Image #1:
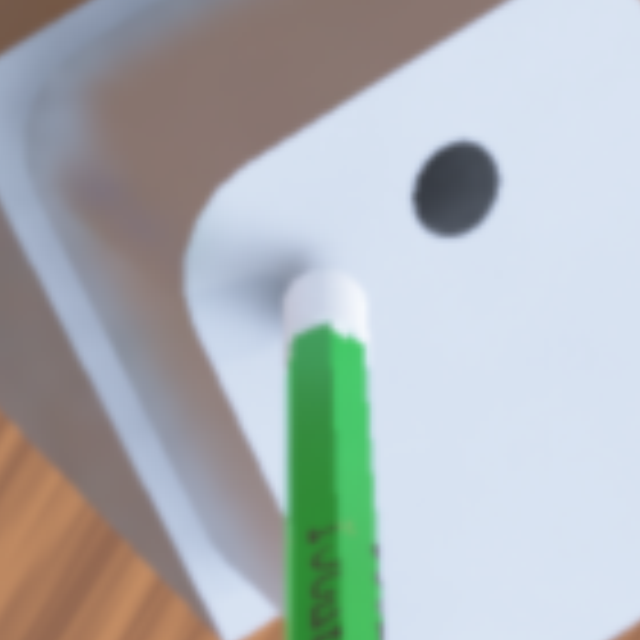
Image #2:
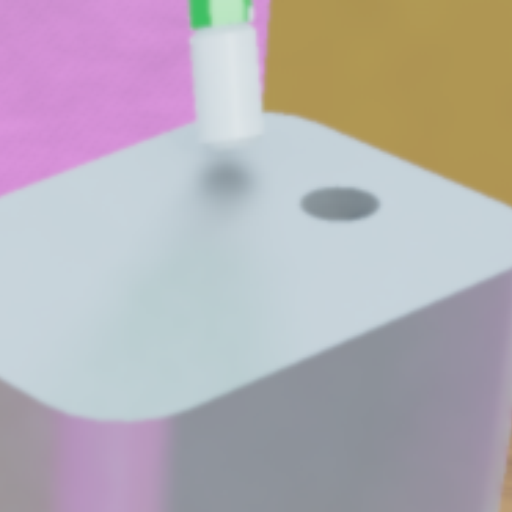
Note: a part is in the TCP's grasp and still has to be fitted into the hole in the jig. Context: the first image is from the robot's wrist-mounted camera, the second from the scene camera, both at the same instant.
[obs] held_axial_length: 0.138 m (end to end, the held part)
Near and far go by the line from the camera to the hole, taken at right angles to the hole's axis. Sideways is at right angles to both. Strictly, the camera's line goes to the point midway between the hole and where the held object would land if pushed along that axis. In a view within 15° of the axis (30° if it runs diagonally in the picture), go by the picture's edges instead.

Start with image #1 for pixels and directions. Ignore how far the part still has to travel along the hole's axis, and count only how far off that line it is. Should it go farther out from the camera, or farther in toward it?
Farther out from the camera, 6.5 mm.
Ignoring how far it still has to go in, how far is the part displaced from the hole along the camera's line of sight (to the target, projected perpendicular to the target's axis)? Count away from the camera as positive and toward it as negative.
-6.5 mm
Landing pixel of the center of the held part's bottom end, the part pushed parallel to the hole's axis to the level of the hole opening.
(314, 297)
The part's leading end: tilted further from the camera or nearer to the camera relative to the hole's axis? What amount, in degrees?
20° further
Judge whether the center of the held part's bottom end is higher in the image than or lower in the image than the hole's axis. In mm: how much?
15.2 mm lower
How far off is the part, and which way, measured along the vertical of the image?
15.2 mm toward the bottom
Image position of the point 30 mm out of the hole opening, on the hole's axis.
(624, 292)
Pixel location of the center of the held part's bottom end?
(323, 304)
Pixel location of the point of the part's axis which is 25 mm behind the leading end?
(327, 410)
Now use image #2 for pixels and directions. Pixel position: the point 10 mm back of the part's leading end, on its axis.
(224, 59)
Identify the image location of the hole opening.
(339, 204)
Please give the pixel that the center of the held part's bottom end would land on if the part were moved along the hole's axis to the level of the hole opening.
(230, 162)
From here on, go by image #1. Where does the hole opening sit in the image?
(456, 189)
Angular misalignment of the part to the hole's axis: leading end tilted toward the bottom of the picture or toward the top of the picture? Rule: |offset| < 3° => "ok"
Up
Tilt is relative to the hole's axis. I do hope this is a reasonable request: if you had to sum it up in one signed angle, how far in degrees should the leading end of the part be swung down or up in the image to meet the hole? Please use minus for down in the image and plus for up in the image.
-15°
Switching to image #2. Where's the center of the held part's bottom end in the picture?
(231, 147)
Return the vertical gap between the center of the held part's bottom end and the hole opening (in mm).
1.9
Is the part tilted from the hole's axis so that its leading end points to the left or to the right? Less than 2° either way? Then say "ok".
Right
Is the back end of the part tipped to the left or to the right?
left
